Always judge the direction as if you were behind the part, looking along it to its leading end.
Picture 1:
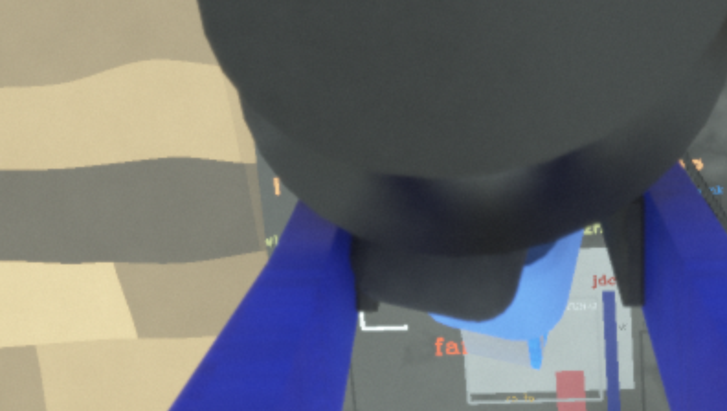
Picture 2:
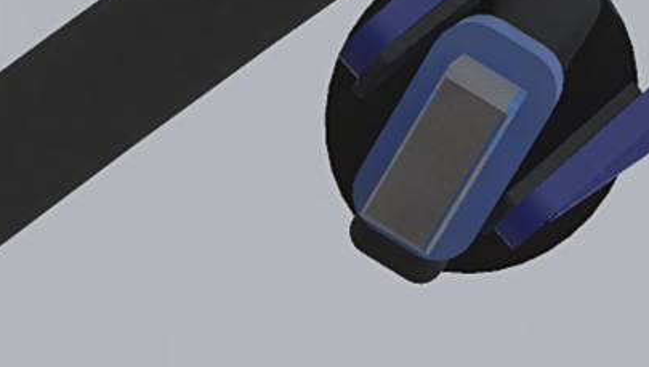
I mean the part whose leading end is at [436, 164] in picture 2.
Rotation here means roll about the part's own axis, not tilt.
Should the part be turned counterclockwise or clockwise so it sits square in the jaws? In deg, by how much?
16° counterclockwise
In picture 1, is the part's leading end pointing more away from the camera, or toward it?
Away
